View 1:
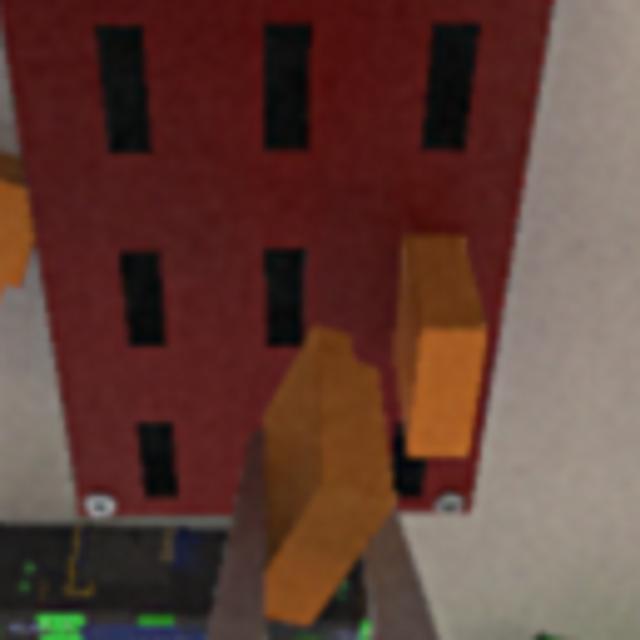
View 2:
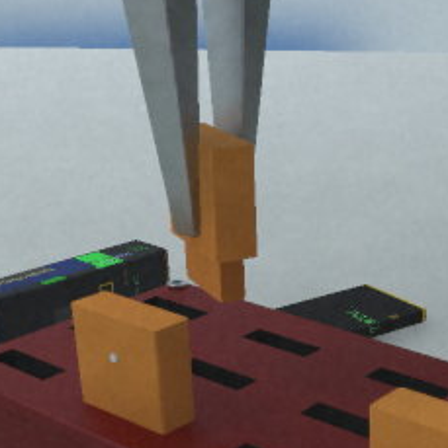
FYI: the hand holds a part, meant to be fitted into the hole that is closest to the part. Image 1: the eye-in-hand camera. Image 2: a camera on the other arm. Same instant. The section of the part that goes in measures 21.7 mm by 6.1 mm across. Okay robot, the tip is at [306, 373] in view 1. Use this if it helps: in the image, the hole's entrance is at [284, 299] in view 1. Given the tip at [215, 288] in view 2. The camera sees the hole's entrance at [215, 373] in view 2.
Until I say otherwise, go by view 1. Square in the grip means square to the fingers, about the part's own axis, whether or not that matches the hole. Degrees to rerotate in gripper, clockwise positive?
-22°

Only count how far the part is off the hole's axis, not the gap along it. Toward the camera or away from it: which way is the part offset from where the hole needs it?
Toward

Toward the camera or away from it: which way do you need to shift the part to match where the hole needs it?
Away

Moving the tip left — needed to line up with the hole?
yes

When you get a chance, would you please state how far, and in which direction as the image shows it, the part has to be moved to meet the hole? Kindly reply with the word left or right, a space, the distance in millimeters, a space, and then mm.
left 3.2 mm

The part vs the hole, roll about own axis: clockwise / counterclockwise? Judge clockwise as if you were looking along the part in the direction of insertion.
clockwise
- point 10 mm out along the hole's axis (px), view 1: [285, 334]
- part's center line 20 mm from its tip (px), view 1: [310, 465]
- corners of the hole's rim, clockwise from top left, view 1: [264, 248], [306, 248], [304, 346], [264, 346]
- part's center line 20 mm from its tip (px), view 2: [210, 208]
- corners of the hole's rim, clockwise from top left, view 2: [173, 367], [193, 357], [258, 380], [237, 390]
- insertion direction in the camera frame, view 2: [-0.01, 0.90, 0.44]
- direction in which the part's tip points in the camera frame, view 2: [-0.01, 0.90, 0.44]
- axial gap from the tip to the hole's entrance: 25.6 mm
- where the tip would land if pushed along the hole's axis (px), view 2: [220, 382]
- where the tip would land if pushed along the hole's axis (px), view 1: [301, 278]
